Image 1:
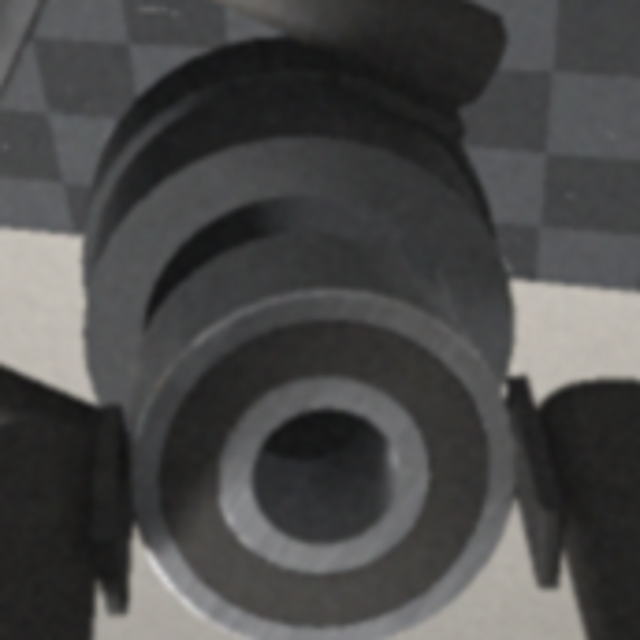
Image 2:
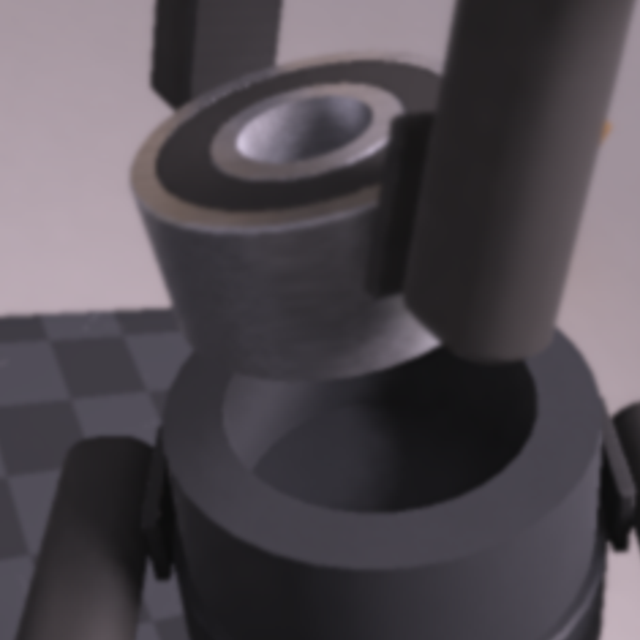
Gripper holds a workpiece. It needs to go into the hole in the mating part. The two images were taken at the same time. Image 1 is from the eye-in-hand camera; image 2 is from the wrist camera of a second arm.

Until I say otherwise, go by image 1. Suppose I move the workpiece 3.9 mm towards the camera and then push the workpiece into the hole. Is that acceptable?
No. That move goes the wrong way. Tilt the workpiece's rear end 4° left and 7° away from the camera, pivoting on its leading end. Shift the workpiece 3.9 mm away from the camera. Then slide it straight in.
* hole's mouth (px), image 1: (298, 338)
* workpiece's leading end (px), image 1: (303, 399)
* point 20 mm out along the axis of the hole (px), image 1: (312, 439)
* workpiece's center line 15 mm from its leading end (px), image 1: (323, 471)
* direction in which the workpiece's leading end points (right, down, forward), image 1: [-0.04, -0.20, 0.98]
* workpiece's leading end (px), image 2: (340, 266)
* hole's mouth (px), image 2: (378, 394)
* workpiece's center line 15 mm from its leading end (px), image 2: (308, 138)
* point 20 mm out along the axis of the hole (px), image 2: (368, 243)
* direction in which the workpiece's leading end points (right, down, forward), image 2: [0.21, 0.85, 0.47]
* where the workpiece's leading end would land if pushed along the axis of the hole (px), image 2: (352, 411)
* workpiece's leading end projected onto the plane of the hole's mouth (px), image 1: (290, 307)
